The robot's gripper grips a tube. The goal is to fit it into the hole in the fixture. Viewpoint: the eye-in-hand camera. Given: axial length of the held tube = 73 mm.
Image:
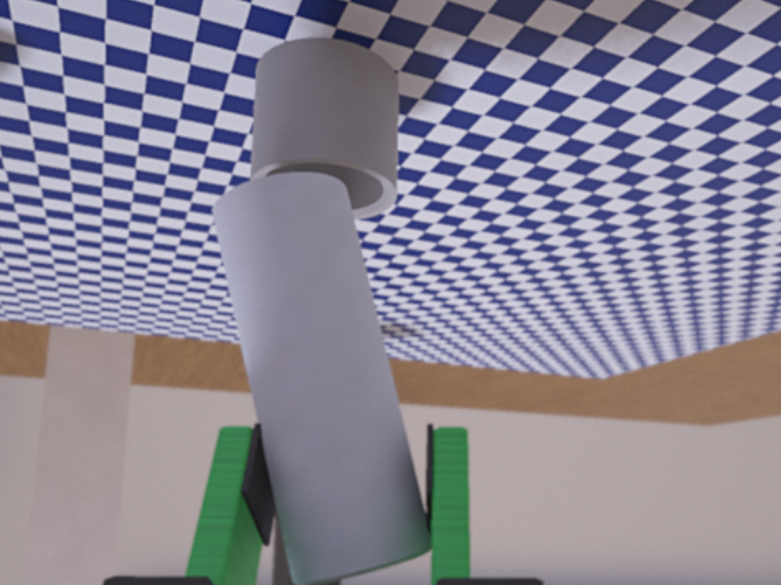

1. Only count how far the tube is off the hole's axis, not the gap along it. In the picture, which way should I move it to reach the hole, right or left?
right
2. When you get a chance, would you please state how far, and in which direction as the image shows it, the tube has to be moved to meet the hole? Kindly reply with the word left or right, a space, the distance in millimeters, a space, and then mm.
right 9.0 mm
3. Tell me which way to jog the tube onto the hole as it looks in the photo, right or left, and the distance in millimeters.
Right, 9.0 millimeters
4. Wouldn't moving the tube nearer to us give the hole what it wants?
No
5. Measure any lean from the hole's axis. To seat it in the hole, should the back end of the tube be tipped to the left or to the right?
left
